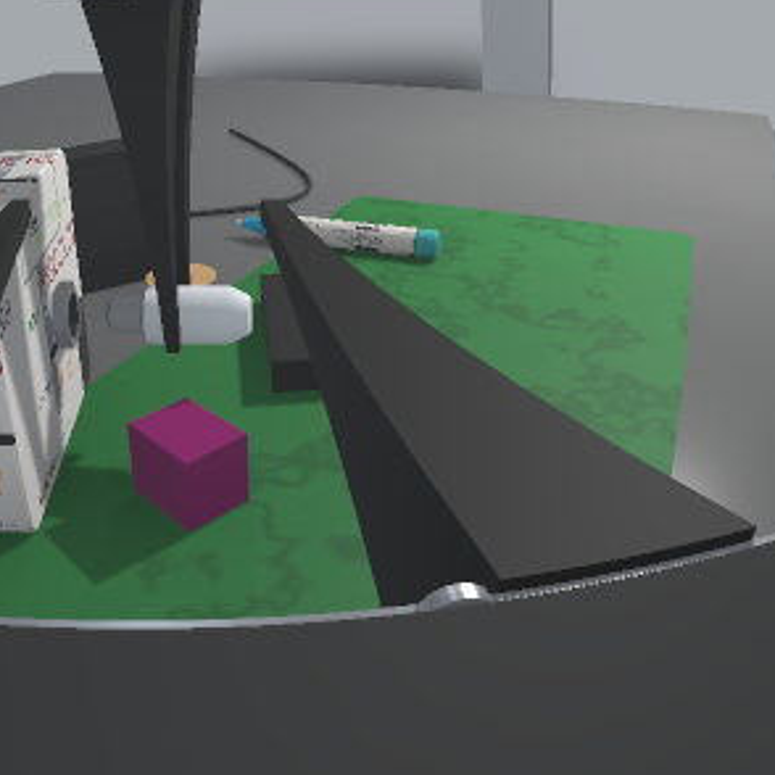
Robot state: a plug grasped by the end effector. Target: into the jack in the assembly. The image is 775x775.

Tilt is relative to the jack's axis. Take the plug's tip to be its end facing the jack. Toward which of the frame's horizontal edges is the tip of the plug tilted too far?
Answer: Toward the top edge
